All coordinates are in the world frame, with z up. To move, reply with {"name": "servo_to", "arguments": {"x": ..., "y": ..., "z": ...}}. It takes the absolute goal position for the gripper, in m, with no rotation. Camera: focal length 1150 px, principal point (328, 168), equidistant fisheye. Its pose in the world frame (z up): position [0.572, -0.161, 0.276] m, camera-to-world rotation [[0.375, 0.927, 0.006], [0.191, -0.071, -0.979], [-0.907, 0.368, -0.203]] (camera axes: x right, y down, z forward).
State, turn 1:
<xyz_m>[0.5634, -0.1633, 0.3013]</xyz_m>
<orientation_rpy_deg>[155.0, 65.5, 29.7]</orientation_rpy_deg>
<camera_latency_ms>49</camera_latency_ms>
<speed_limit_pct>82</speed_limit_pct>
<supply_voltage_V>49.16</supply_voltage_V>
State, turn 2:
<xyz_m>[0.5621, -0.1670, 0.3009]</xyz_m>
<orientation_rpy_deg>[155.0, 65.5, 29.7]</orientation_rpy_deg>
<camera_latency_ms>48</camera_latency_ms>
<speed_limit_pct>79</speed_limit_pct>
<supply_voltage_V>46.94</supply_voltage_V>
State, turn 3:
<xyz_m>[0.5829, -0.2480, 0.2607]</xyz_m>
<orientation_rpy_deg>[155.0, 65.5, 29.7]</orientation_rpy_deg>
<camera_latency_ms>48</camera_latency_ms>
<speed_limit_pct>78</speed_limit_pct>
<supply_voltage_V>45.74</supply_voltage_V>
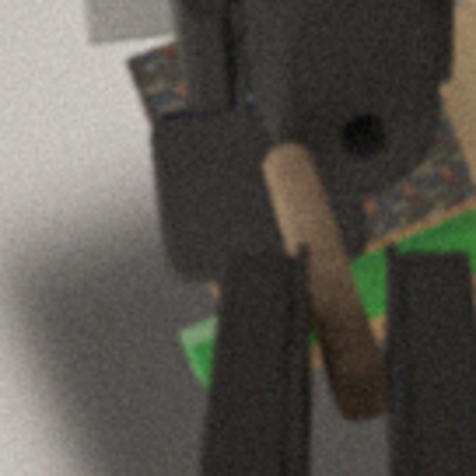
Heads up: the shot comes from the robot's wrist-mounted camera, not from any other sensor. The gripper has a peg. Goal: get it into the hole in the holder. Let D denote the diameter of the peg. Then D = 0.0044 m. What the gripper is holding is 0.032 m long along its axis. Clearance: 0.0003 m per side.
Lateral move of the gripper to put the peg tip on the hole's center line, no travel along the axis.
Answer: {"name": "servo_to", "arguments": {"x": 0.5842, "y": -0.2479, "z": 0.2526}}

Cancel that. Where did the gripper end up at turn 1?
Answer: [0.5634, -0.1633, 0.3013]
